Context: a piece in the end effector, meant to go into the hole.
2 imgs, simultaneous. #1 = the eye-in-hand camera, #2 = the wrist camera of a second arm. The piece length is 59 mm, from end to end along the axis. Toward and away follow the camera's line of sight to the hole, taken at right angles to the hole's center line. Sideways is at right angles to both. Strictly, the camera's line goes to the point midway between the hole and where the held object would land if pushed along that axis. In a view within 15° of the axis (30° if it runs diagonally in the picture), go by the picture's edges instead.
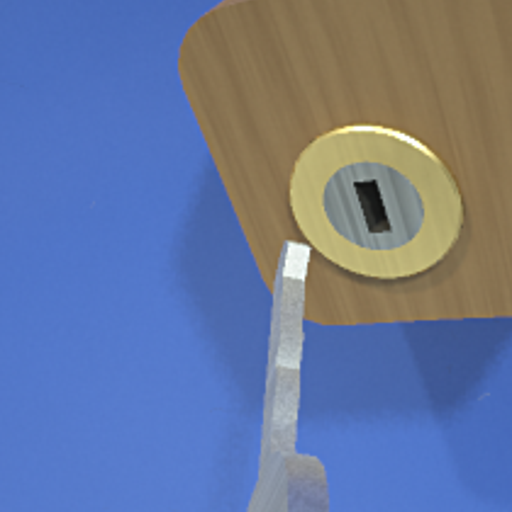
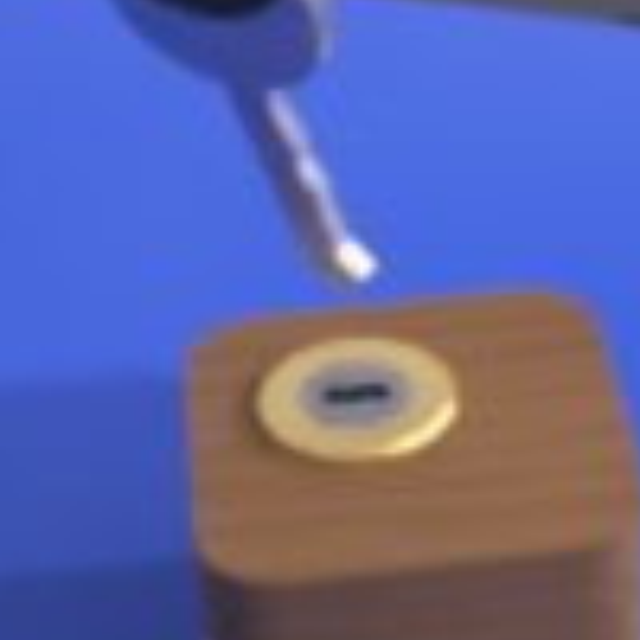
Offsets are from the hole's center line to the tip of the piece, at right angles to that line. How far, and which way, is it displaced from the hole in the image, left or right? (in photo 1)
6 mm left

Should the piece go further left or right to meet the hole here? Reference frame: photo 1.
right

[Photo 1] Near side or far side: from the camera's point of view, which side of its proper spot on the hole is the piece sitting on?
Far side

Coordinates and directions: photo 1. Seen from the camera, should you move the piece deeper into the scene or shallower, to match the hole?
Shallower

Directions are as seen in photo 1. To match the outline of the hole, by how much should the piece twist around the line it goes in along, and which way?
Anticlockwise, 36°.

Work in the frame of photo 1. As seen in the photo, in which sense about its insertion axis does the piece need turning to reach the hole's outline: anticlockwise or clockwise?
anticlockwise

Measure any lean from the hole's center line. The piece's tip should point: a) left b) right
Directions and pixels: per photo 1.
b

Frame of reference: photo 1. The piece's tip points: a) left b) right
a

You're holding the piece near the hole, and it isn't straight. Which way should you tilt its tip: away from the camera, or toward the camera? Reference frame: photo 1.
away

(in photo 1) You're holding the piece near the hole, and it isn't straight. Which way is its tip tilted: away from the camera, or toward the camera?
toward
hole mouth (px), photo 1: (372, 206)
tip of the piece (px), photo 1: (293, 247)
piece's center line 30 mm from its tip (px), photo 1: (279, 451)
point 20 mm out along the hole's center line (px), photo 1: (326, 291)
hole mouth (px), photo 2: (355, 394)
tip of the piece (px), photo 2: (351, 283)
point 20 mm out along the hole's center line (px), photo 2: (343, 246)
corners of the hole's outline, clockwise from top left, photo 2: (321, 389), (388, 382), (391, 398), (323, 405)
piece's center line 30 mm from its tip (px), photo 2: (263, 97)
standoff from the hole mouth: 10 mm
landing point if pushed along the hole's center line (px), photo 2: (357, 356)
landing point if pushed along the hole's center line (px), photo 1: (318, 207)
